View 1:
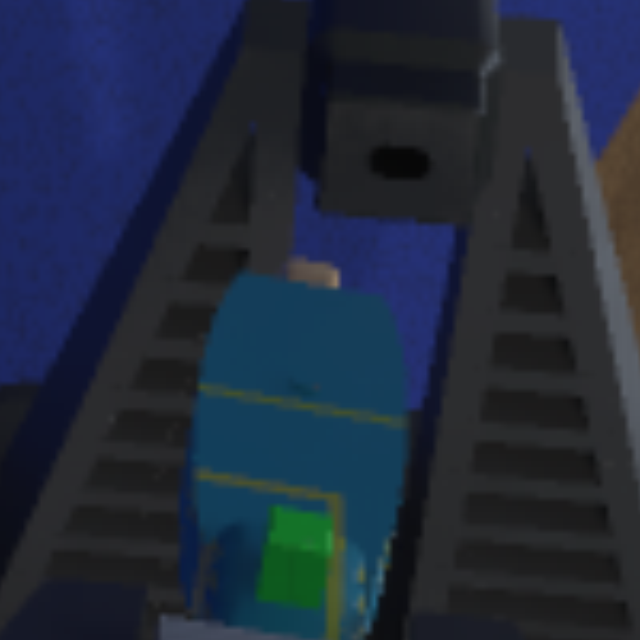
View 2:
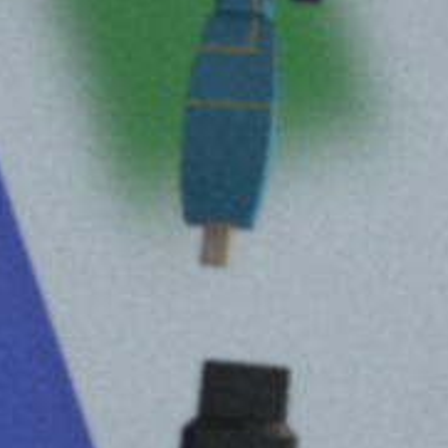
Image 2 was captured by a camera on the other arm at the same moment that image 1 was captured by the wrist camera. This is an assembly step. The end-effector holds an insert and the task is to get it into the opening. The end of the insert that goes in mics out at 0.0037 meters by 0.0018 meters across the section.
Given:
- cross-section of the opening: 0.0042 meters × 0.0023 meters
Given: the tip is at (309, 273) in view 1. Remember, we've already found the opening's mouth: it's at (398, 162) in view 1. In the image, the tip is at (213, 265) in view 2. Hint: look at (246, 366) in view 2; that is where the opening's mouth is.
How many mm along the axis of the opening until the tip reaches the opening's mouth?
11 mm
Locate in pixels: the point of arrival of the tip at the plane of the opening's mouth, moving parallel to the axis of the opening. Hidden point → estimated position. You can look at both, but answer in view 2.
(202, 359)
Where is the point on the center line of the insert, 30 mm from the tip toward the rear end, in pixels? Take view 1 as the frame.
(285, 561)
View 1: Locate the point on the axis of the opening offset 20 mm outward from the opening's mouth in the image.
(398, 310)
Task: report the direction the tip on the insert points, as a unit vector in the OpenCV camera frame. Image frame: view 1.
[0.03, -0.25, 0.97]
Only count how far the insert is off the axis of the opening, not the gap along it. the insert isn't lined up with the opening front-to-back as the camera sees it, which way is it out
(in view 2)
forward, toward the camera
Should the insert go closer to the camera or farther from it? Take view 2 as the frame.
Farther
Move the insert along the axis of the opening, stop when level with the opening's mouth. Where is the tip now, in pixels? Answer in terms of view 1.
(316, 193)
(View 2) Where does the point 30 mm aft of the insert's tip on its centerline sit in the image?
(239, 42)
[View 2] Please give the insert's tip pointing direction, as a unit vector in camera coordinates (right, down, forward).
[-0.09, 0.95, -0.31]
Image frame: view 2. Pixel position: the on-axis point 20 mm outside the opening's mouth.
(262, 207)
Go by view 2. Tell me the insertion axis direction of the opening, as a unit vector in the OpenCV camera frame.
[-0.09, 0.95, -0.31]
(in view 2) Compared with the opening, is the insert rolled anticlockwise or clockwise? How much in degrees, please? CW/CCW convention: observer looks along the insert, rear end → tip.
Unclear from this view: somewhere between 18.0 degrees clockwise and 11.0 degrees anticlockwise. A closer look or another angle would help.
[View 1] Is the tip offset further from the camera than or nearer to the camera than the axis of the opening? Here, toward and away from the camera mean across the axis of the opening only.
further
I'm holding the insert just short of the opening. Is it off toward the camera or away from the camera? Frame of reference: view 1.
It's off away from the camera.
